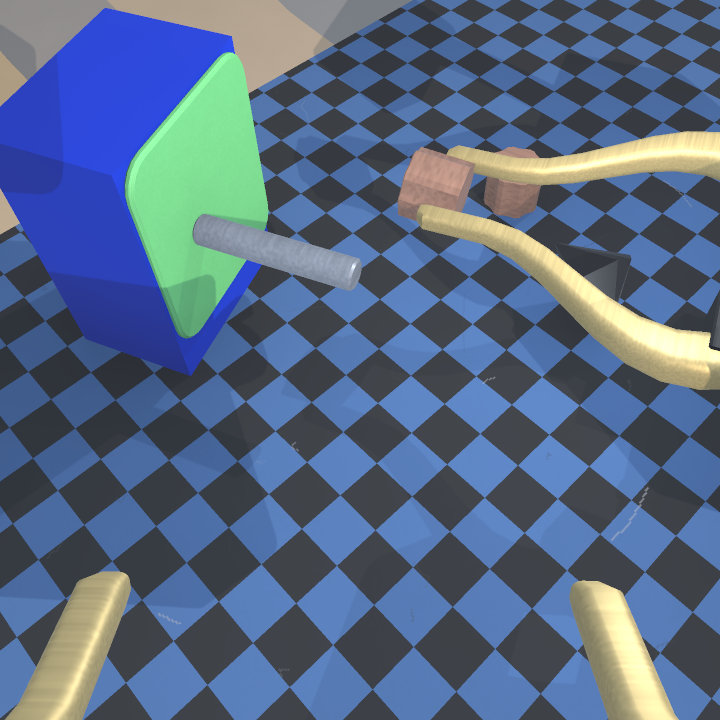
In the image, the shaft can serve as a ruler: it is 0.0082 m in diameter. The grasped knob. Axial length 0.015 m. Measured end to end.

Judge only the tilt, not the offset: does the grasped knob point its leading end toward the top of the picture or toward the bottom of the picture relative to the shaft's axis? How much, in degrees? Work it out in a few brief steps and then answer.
Leading end at x=409, y=181
10 mm back along its center line: x=444, y=192
If it were straight, that would be at x=445, y=190
The difference has a component of 1.9 px toward the bottom of the picture
At about 3.91 px/mm, that's 1.9 / 3.91 = 0.5 mm
Its tail end leans asin(0.5 / 10) = 3° that way, so its leading end points toward the top of the picture
=> 3° up
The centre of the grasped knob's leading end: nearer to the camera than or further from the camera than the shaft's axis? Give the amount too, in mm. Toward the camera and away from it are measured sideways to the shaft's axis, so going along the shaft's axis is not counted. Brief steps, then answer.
Leading end at x=409, y=181, shaft at x=356, y=275
Gap along the axis ≈ 0.8 mm
Pushed straight on, it lands at x=406, y=180
Its miss has a component of 23.2 px further from the camera
Scale that way ≈ 1.01 px/mm
Offset = 23.2 / 1.01 = 23.0 mm
=> 23.0 mm further
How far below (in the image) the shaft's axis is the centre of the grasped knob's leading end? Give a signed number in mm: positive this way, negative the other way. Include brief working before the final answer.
Leading end at x=409, y=181, shaft at x=356, y=275
Gap along the axis ≈ 0.8 mm
Pushed straight on, it lands at x=406, y=180
Its miss has a component of 104.6 px toward the top of the picture
Scale that way ≈ 4.0 px/mm
Offset = 104.6 / 4.0 = 26.2 mm
=> -26.2
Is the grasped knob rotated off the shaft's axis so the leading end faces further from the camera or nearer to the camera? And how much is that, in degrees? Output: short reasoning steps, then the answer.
If it were straight, the grasped knob would be seen about 76° from end-on
It's seen about 79° from end-on
Its tail end leans 79 - 76 = 3° further from the camera, so its leading end points nearer to the camera
=> 3° nearer
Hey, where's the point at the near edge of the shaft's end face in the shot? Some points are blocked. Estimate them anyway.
x=352, y=275
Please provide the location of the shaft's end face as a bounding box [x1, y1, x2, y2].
[350, 261, 361, 289]
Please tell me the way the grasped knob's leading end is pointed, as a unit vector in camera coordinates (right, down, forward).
[-0.92, -0.34, 0.17]
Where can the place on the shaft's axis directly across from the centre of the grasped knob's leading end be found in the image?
x=359, y=276
